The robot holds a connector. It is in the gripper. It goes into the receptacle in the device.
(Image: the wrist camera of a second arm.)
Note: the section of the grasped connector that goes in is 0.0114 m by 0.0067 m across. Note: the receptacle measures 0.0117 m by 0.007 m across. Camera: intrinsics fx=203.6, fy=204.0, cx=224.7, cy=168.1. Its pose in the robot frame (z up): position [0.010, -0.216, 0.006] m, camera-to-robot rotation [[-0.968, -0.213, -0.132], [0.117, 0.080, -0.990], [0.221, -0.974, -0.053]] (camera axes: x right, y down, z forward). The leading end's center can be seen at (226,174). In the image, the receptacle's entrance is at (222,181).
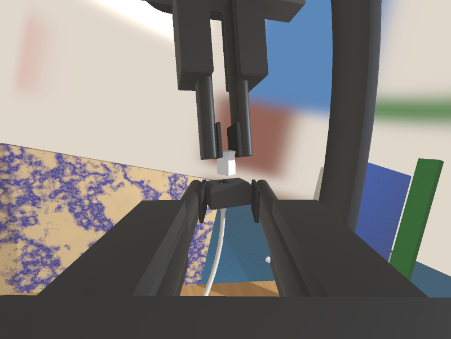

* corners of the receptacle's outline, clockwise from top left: (215,180), (224,179), (229,182), (219,183)
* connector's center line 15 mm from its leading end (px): (225,153)
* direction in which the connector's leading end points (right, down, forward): [0.02, 0.98, 0.19]
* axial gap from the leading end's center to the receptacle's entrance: 5.1 mm
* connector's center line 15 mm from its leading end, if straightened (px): (225,152)
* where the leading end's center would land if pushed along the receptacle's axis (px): (226,181)
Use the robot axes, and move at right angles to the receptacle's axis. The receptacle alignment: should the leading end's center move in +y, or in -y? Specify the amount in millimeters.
Can't tell exactly from this view: somewhere between 2.0 mm -y and 11.0 mm +y. A closer look or another angle would help.
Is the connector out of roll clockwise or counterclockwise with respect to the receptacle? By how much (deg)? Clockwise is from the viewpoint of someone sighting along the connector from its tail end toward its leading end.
Unclear from this view: probably between 20 degrees counterclockwise and 49 degrees counterclockwise. I'd look again from closer, or from another side.
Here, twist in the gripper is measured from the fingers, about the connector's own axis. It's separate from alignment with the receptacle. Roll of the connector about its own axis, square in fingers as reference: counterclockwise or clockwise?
counterclockwise
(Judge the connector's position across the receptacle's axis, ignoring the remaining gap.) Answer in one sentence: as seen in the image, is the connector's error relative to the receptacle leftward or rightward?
Its error is rightward.
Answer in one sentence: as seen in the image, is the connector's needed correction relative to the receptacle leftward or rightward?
Its needed correction is leftward.
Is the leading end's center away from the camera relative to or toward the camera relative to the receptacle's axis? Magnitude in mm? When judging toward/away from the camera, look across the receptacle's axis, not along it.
Can't tell exactly from this view: somewhere between 11.0 mm toward and 3.0 mm away. A closer look or another angle would help.
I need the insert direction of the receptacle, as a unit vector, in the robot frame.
[-0.26, -0.07, -0.96]
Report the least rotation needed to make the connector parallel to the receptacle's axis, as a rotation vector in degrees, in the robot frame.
[2, 0, -1]
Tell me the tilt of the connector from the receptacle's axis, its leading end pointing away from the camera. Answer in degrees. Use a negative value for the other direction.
2
